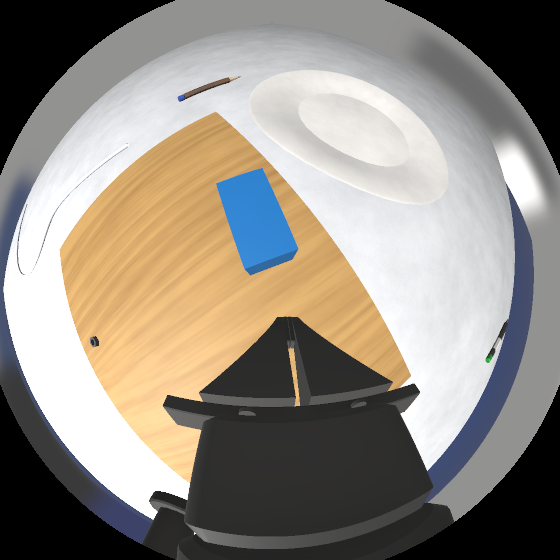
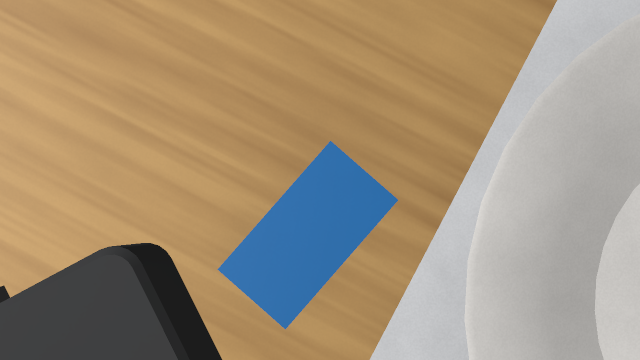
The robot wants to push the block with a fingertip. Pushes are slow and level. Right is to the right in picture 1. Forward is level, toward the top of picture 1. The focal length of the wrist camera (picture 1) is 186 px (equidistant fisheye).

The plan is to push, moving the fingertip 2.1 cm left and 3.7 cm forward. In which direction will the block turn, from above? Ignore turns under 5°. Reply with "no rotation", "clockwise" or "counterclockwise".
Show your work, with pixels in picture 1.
The push goes from [287, 320] to [254, 261].
In picture 1, it goes mostly up.
The center of mass is at [255, 221]. Projected to the push's height, it's at [256, 226].
The push's line passes left of the center of mass.
Pushing up, left of the center of mass, turns it clockwise.
Answer: clockwise
